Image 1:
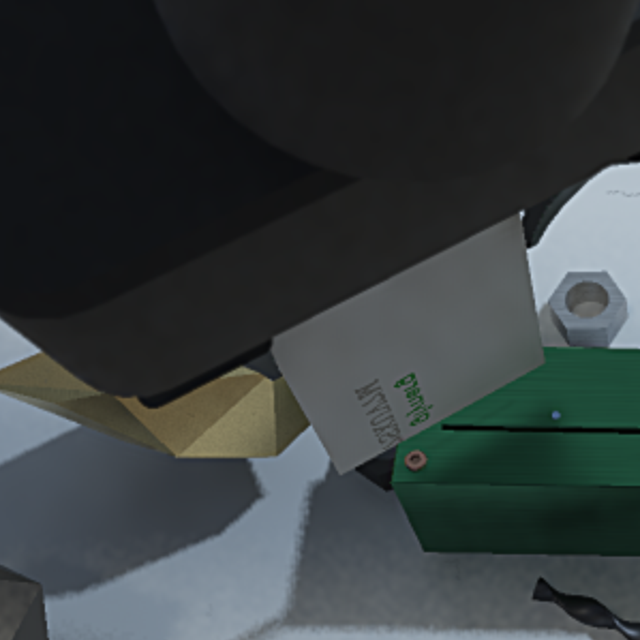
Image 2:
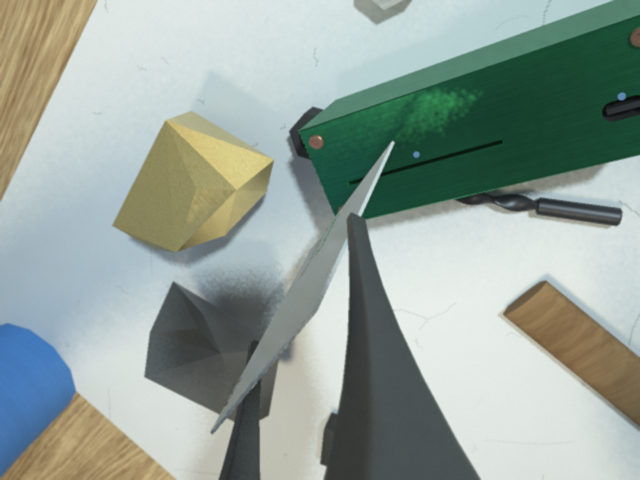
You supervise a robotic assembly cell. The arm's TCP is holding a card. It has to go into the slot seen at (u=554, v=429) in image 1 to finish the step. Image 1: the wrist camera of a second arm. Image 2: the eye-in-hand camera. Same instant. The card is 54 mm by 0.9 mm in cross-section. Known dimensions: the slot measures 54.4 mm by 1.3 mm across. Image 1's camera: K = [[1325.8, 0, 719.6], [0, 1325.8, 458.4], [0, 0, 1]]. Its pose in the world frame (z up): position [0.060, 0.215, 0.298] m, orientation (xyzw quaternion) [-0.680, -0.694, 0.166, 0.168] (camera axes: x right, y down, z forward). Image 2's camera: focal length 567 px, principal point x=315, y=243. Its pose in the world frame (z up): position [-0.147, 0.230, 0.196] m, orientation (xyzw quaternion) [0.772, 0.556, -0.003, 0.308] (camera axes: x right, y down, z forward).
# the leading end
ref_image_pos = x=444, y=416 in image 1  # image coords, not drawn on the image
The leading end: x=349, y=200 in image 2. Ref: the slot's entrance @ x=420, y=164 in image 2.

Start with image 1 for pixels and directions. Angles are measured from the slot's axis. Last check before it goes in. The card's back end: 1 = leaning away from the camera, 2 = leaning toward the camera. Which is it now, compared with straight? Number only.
2

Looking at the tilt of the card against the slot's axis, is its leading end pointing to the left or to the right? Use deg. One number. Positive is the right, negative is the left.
-1

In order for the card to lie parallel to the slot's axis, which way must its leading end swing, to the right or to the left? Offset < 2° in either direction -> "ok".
ok

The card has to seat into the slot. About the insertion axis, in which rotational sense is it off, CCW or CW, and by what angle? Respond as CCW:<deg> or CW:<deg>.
CCW:35

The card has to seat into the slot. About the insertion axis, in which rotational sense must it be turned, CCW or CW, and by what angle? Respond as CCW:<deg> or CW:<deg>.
CW:35
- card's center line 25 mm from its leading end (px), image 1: x=427, y=368
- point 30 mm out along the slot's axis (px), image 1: x=540, y=364
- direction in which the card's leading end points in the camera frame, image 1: [-0.04, 0.39, 0.92]
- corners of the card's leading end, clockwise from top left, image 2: x=389, y=144, x=392, y=145, x=314, y=248, x=312, y=247
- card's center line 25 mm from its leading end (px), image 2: x=329, y=238
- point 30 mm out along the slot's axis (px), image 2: x=399, y=201
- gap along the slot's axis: 10.0 mm
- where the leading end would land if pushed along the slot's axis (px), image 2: x=357, y=189
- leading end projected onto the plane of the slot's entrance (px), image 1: x=451, y=437

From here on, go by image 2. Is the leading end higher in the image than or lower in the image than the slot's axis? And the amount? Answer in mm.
12.5 mm lower

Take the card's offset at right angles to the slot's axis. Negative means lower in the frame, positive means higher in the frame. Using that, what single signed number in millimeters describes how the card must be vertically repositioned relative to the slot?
+12.5 mm
